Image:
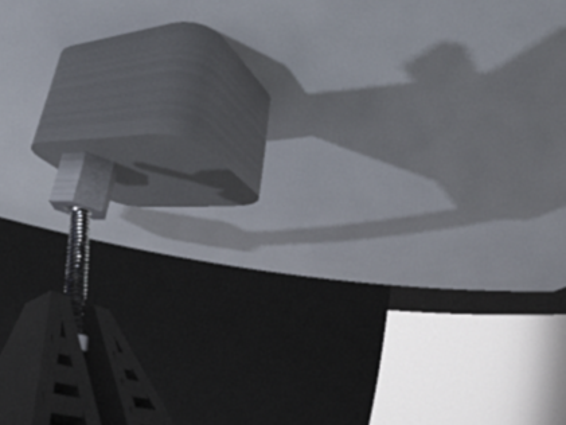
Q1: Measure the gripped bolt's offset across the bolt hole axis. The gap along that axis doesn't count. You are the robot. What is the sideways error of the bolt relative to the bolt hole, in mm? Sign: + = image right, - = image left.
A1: +1 mm
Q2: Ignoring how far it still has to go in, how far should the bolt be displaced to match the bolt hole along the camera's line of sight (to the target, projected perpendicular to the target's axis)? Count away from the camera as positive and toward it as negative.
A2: +10 mm
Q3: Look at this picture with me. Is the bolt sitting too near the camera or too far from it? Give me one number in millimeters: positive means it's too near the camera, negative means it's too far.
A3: +10 mm
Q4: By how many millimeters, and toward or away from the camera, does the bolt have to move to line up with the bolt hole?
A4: 10 mm away from the camera.
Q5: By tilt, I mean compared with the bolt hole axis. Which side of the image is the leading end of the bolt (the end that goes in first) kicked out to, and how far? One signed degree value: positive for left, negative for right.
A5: 11°
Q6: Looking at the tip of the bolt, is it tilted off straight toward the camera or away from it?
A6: Away
